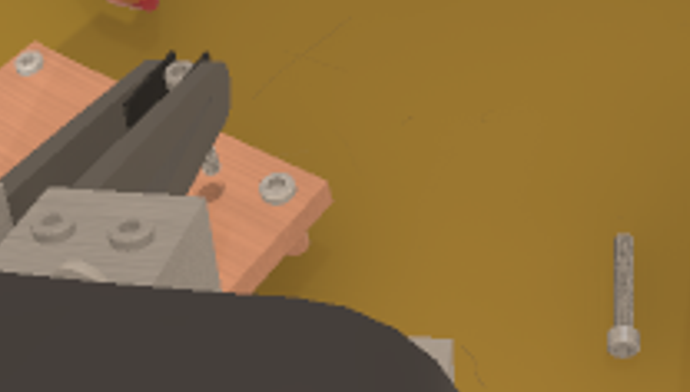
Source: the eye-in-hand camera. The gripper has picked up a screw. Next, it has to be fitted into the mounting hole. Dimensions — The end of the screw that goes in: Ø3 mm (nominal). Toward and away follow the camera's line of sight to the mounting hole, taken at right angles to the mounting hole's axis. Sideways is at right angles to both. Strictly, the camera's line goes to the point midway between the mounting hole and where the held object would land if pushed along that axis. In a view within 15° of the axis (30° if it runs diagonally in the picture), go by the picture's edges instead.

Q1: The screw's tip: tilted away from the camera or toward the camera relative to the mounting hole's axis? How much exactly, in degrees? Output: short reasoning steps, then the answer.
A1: Tip at (212, 169)
20 mm back along its center line: (180, 74)
If it were straight, that would be at (178, 69)
The difference has a component of 4.7 px toward the camera
At about 4.45 px/mm, that's 4.7 / 4.45 = 1.1 mm
Its upper end leans asin(1.1 / 20) = 3° that way, so its tip points away from the camera
Answer: away, 3°
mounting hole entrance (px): (209, 190)
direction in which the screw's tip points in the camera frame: [-0.01, 0.74, 0.67]
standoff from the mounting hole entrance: 4.8 mm
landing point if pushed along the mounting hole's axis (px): (219, 190)
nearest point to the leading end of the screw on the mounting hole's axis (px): (201, 168)
